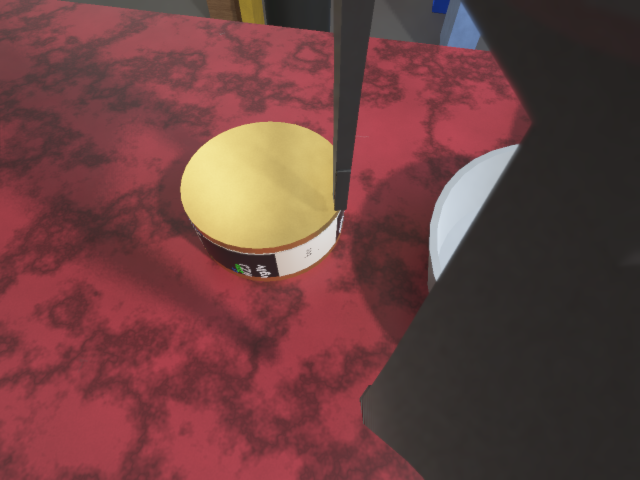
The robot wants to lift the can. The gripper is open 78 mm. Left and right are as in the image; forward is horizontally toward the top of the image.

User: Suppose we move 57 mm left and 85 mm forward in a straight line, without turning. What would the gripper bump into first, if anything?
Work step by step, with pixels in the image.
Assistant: Path of the gripper's tip: (351, 290) to (234, 138)
Height above the table: 44 mm to 44 mm
Nothing is in the way.
Answer: Nothing
